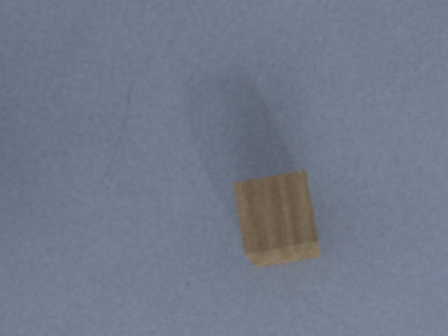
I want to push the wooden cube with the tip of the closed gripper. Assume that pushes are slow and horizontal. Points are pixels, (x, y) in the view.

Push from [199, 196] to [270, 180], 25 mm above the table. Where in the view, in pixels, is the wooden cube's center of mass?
[279, 221]

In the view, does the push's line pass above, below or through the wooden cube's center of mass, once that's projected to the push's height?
Above it

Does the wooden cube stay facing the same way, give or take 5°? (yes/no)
no
